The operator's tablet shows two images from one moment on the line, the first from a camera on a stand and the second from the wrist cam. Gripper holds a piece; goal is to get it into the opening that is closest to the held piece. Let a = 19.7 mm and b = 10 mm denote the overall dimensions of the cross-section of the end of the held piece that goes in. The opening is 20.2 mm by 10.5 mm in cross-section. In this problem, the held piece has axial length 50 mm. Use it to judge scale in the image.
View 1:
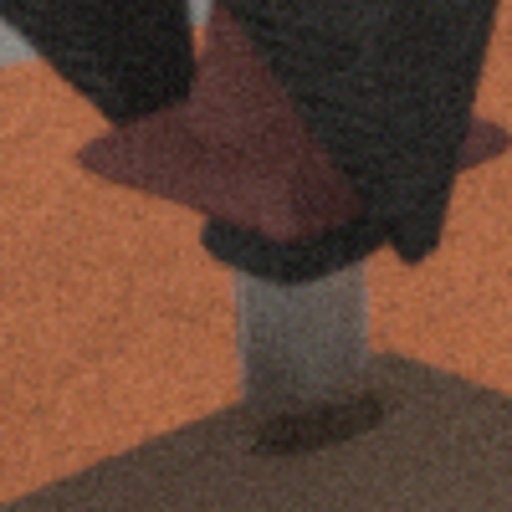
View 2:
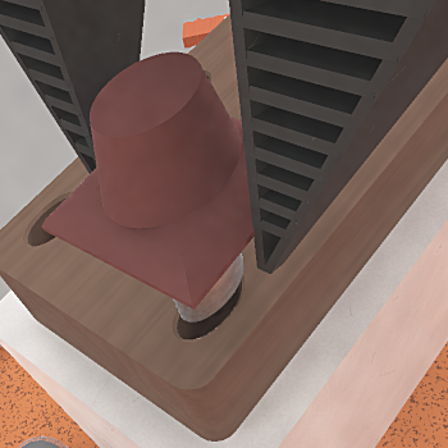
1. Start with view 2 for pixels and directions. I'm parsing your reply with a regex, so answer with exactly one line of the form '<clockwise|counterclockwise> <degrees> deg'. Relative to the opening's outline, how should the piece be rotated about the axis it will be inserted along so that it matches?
clockwise 2 deg
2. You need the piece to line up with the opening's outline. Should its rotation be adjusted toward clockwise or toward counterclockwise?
It should be adjusted toward clockwise.
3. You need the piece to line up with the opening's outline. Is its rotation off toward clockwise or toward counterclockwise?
It's off toward counterclockwise.
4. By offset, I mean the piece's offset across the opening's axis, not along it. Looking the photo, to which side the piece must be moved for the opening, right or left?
Left
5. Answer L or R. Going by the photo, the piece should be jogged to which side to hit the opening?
L
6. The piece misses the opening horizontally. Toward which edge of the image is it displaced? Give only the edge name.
right
